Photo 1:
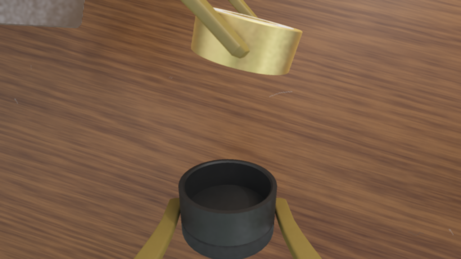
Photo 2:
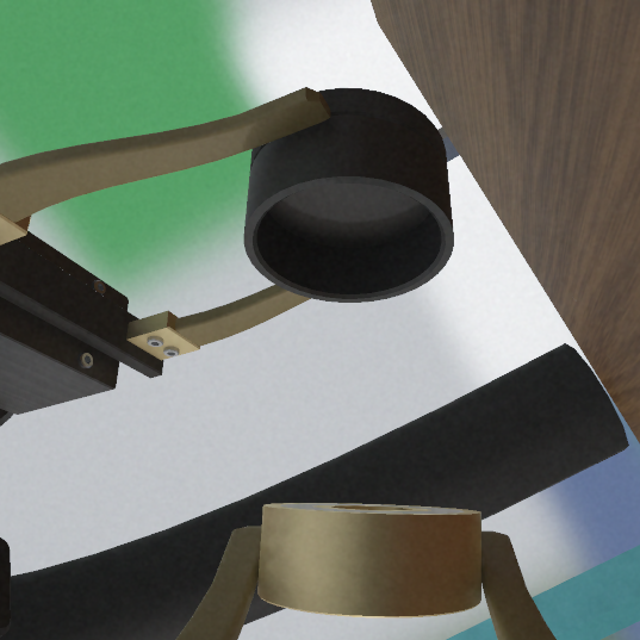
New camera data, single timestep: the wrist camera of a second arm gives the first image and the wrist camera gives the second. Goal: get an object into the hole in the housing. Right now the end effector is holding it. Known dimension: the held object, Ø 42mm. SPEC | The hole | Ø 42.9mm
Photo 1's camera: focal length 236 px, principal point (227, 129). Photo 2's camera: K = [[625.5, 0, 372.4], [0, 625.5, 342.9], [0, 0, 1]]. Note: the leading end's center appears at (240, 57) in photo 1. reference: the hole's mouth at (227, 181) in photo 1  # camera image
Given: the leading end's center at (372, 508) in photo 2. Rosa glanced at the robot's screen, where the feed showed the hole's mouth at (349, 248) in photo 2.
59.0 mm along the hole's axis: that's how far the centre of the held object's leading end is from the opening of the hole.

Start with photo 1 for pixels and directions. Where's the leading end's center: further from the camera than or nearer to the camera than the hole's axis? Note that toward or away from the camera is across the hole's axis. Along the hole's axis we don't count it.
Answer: Further
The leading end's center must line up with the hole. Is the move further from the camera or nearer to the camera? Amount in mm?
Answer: 2 mm nearer
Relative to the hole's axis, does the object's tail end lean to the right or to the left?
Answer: Right
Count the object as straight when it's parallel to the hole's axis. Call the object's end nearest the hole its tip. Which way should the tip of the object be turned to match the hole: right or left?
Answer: Right
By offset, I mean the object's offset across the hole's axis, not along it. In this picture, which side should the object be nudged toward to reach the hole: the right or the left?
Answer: It should be nudged toward the left.
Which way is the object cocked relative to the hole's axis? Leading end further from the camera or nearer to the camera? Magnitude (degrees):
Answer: 8 degrees further
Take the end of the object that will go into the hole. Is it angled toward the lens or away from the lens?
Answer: Away from the lens
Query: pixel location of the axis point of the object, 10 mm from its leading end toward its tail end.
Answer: (246, 33)
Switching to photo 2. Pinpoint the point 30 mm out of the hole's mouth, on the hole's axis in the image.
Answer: (349, 365)
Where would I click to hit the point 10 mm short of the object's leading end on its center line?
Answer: (370, 561)
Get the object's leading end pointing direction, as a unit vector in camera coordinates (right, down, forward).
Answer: [0.03, -0.98, 0.21]
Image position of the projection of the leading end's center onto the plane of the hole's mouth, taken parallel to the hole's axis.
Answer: (367, 258)
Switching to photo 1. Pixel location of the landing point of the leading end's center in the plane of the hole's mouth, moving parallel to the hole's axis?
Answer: (238, 178)
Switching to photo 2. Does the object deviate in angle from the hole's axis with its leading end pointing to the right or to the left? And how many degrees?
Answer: 3 degrees right
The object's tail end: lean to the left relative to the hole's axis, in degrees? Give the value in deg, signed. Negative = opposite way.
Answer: +3
